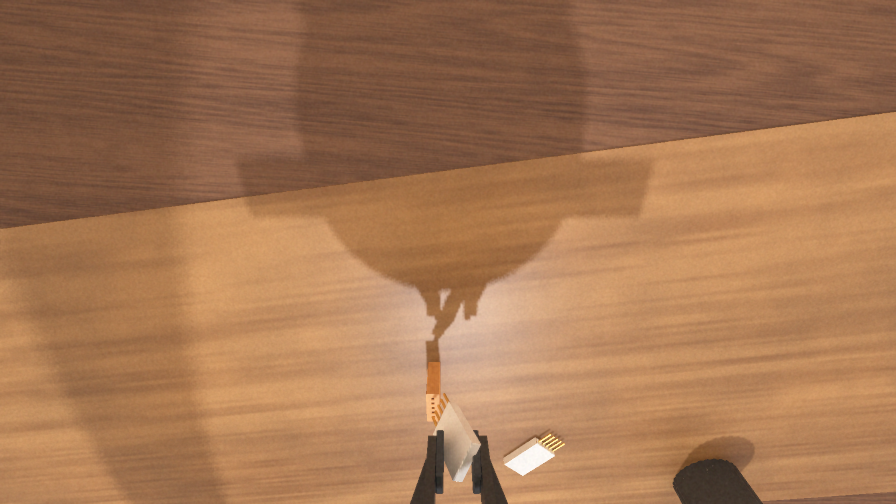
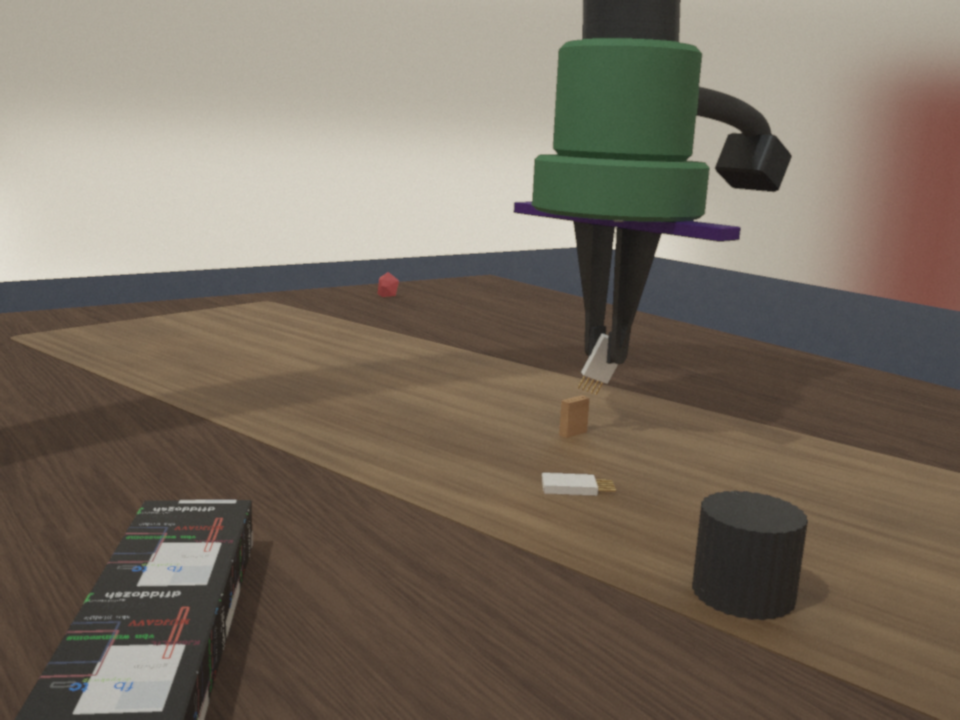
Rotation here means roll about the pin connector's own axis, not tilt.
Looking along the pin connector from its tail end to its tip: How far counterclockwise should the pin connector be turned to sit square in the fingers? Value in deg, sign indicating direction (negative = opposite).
26

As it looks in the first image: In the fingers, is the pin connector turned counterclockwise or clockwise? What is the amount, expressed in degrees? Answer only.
Clockwise, 26 degrees

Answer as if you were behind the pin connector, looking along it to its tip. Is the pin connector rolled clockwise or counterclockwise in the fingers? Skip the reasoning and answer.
Clockwise

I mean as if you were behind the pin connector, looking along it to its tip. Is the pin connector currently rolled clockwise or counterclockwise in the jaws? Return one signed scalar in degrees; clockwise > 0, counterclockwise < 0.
26
